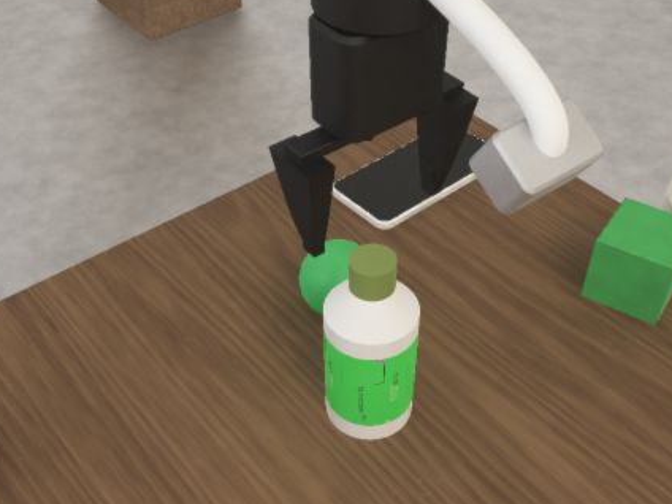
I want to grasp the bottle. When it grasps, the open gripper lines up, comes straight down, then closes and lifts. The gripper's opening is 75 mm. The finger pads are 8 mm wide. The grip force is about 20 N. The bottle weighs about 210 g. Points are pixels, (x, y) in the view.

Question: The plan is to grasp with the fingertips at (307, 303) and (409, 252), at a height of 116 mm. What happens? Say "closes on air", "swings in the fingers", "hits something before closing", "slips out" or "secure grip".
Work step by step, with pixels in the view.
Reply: Way in: clear.
The fingers overlap it by 18 mm from their tips.
Width at the pads: 26 mm
Once gripped, the pads press on it about 5° from head-on.
Weight: about 210 g
Center of mass: (370, 350), 8 mm horizontally from the middle of where it's gripped
The pads can hold that.
Answer: secure grip
